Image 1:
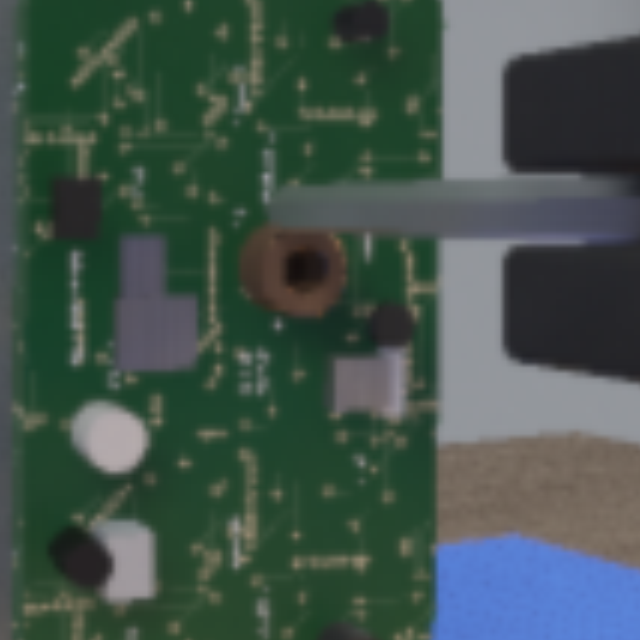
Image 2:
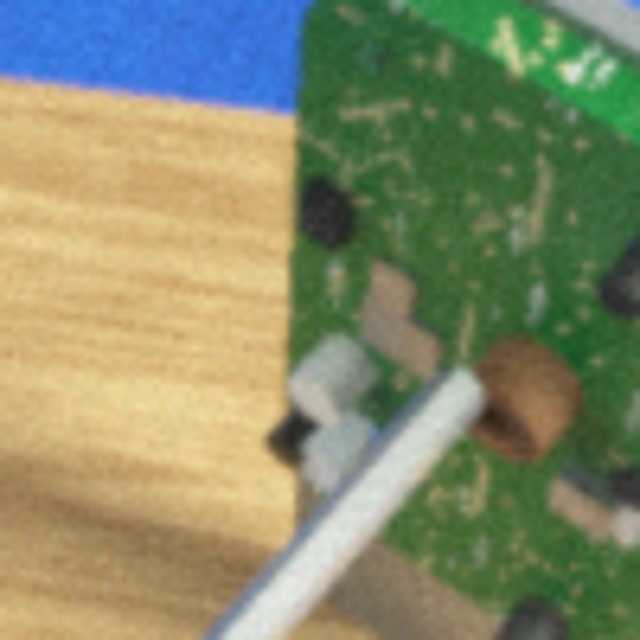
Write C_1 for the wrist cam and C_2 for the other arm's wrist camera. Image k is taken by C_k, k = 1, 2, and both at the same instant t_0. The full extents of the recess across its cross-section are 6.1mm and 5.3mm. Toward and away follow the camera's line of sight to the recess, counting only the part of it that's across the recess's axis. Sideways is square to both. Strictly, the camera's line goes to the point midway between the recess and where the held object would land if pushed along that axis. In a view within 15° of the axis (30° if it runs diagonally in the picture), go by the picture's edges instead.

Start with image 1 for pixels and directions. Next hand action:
Twist the grasped driver bit 12.7° clockwise, as seen from its back end. Shift the grasped driver bit 7.0 mm toward the bottom of the picture and 4.4 mm further from the camera. Then push it straight in.

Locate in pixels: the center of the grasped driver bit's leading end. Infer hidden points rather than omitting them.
[285, 209]

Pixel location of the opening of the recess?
[305, 271]

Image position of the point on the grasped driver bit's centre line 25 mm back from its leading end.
[373, 209]

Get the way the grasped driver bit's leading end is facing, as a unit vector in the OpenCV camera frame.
[-0.27, 0.00, 0.96]

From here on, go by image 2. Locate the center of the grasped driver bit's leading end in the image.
[463, 384]

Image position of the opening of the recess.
[496, 426]

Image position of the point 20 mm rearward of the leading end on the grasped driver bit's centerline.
[343, 523]

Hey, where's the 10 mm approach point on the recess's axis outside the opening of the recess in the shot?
[440, 494]

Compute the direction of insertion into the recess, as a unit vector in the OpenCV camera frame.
[0.58, -0.65, 0.50]

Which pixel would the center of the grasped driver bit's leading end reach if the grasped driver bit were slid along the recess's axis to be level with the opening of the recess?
[475, 370]

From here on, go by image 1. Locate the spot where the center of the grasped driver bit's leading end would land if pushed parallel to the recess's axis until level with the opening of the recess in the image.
[278, 208]
